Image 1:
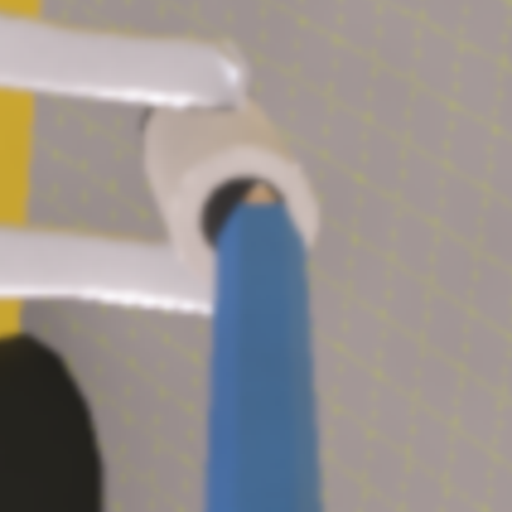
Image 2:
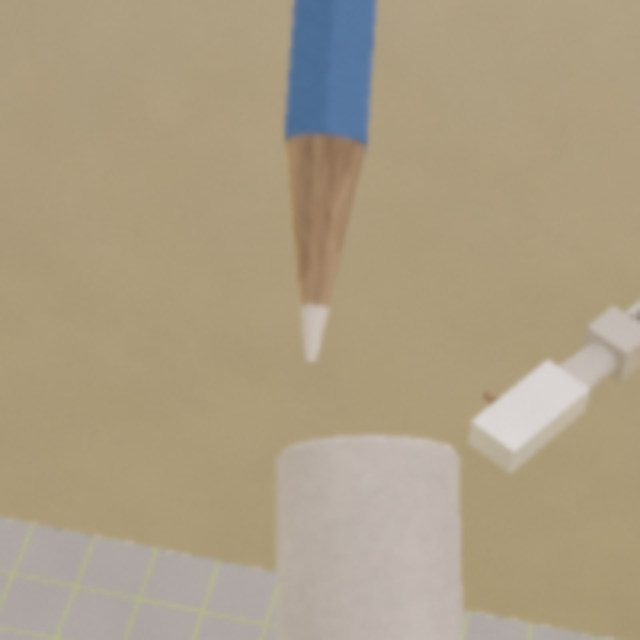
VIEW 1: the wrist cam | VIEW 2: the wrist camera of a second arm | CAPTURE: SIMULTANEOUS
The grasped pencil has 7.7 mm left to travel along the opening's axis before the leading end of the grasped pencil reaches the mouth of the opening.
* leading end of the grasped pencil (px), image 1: (260, 188)
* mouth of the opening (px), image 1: (245, 220)
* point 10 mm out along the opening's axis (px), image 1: (256, 240)
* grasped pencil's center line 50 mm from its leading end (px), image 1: (262, 349)
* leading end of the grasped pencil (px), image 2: (310, 362)
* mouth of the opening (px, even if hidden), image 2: (367, 453)
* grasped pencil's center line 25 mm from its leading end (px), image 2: (331, 66)
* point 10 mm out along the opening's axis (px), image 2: (366, 333)
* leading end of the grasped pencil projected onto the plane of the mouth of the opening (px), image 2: (311, 455)
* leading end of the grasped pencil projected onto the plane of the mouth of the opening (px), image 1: (252, 174)
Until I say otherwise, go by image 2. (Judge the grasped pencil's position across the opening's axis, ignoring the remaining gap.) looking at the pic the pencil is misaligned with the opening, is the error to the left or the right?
to the left
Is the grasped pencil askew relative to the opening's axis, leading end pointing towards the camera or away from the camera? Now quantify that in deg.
away, 6°
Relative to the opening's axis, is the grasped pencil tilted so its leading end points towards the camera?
no
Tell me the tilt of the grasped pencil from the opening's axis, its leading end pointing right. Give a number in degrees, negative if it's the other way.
-4
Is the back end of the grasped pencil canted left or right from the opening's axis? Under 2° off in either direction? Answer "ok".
right
